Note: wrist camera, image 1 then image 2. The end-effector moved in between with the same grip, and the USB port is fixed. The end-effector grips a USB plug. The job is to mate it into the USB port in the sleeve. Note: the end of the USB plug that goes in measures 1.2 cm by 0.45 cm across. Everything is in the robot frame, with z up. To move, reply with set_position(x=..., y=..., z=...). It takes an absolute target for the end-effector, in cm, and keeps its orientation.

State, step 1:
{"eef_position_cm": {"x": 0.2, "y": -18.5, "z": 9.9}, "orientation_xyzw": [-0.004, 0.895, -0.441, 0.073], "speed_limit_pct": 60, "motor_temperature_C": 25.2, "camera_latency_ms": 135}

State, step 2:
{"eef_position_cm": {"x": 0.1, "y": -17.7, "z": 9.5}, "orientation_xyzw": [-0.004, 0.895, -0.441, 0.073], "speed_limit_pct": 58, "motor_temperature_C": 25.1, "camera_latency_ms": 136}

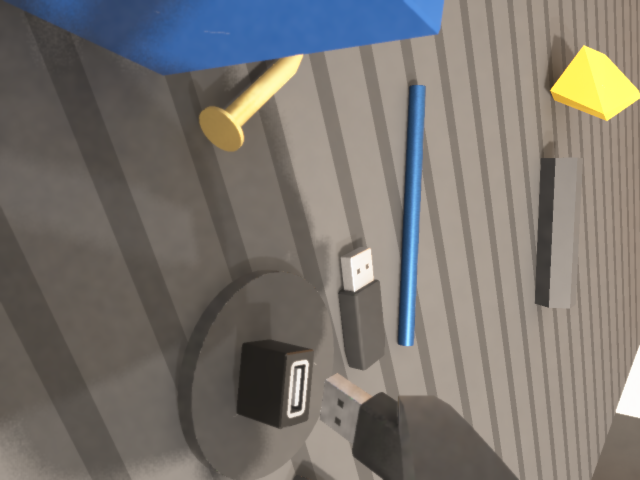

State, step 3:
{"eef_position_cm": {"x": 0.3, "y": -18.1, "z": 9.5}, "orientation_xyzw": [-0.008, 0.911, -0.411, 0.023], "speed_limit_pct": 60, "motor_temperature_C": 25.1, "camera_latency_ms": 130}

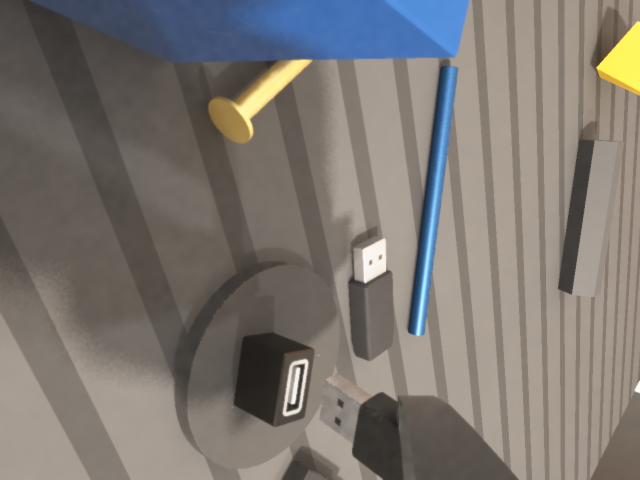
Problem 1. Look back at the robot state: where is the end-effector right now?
{"x": 0.3, "y": -18.1, "z": 9.5}
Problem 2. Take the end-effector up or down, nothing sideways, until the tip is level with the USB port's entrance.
set_position(x=0.3, y=-18.1, z=8.3)
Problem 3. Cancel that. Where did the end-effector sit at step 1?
{"x": 0.2, "y": -18.5, "z": 9.9}
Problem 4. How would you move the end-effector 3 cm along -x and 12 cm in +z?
set_position(x=-2.7, y=-18.1, z=21.5)
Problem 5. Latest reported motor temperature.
25.1 C
